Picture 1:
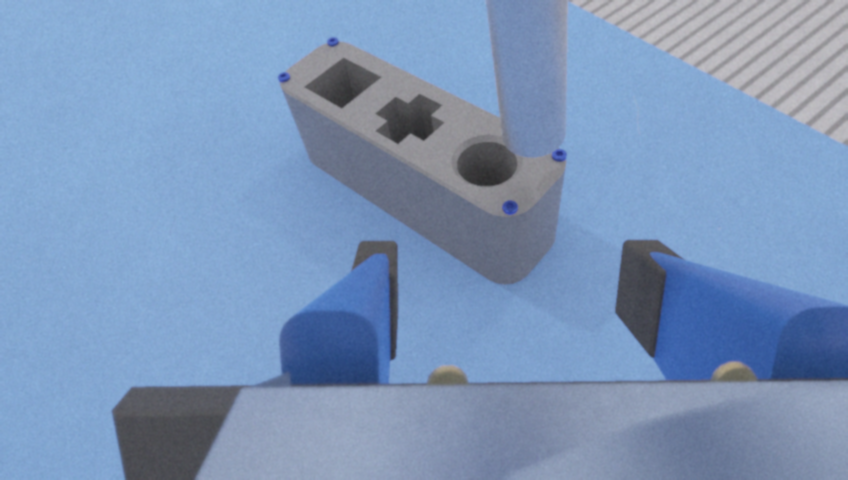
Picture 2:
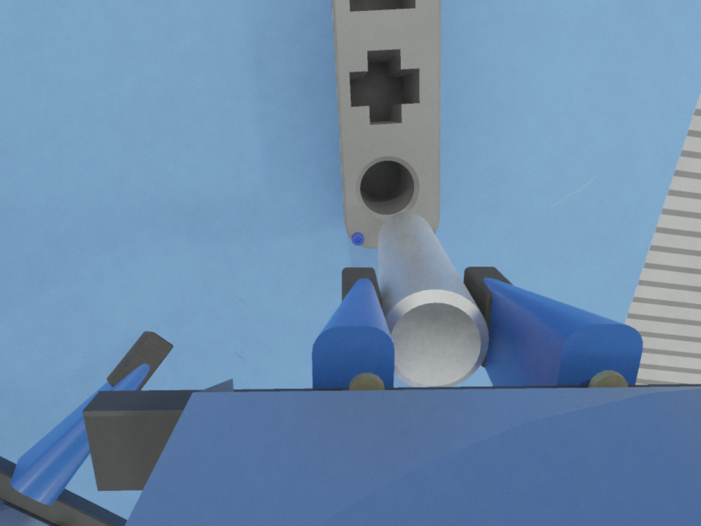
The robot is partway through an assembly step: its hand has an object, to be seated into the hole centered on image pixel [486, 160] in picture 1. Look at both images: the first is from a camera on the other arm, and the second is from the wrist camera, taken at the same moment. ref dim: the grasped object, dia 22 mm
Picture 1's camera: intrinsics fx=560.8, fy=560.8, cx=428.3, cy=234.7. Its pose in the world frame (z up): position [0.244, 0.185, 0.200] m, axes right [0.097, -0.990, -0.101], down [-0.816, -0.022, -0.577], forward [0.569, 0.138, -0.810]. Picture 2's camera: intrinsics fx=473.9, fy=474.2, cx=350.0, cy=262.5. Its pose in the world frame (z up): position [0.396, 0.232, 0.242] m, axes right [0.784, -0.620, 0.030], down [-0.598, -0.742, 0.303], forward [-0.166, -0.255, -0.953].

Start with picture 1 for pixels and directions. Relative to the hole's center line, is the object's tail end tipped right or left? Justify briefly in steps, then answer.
Tip at (533, 137)
50 mm back along its center line: (527, 13)
If it were straight, that would be at (543, 8)
The difference has a component of 16.1 px left
At about 3.65 px/mm, that's 16.1 / 3.65 = 4.4 mm
Its tail end leans asin(4.4 / 50) = 5° that way, so its tip points right
So: left
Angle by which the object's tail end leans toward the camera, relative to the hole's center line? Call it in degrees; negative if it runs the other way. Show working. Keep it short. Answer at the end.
If it were straight, the object would be seen about 45° from end-on
It's seen about 43° from end-on
Its tail end leans 45 - 43 = 2° toward the camera, so its tip points away from the camera
So: 2
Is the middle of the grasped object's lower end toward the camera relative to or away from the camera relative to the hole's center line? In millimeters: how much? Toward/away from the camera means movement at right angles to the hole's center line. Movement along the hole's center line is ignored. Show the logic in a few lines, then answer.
Tip at (533, 137), hole at (486, 160)
Gap along the axis ≈ 18.4 mm
Pushed straight in, it lands at (531, 172)
Its miss has a component of 12.2 px toward the camera
Scale that way ≈ 1.95 px/mm
Offset = 12.2 / 1.95 = 6.3 mm
So: 6.3 mm toward
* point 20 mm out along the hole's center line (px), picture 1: (485, 121)
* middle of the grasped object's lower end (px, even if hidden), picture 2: (405, 238)
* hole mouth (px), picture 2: (387, 188)
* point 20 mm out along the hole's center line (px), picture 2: (393, 196)
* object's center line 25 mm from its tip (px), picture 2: (409, 253)
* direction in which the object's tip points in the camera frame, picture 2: [0.05, -0.26, 0.96]
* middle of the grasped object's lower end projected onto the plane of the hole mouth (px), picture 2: (399, 227)
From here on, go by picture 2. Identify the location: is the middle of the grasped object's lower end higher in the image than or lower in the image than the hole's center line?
lower
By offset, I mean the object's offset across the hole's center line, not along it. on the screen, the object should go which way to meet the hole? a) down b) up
b
